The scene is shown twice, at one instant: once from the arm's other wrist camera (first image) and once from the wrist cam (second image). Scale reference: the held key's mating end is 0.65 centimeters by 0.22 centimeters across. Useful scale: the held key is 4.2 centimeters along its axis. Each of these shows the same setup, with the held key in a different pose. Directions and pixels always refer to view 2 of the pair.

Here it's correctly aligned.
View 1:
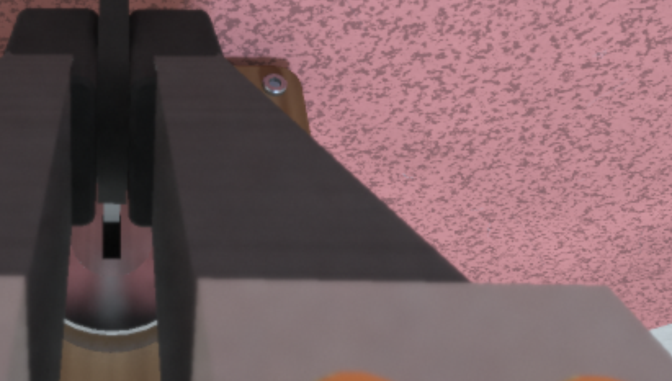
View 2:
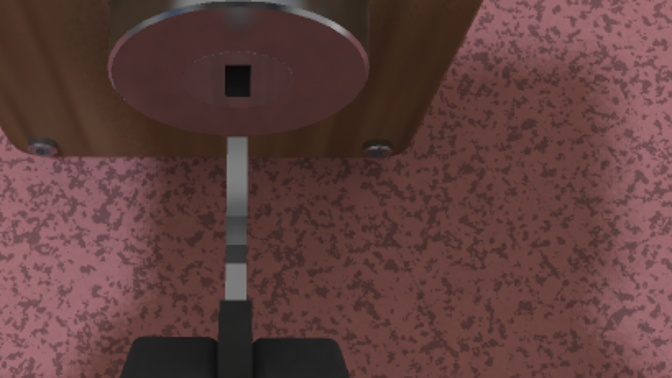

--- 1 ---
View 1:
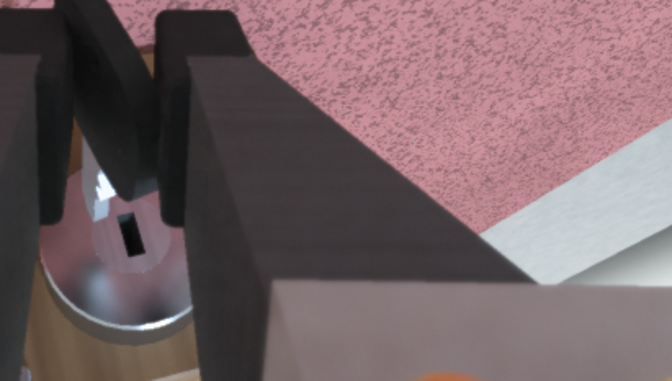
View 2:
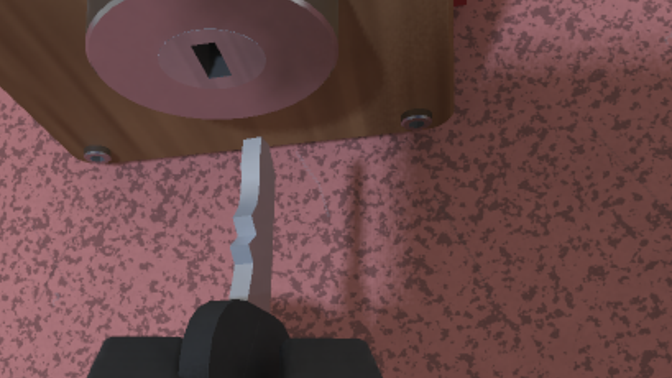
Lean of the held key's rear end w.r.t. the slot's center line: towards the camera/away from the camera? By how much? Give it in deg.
1° away
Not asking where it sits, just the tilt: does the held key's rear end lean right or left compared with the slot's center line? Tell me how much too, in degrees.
2° left
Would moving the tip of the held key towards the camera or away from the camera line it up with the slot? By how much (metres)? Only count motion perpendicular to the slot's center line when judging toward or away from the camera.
0.0017 m away
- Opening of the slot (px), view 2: [211, 60]
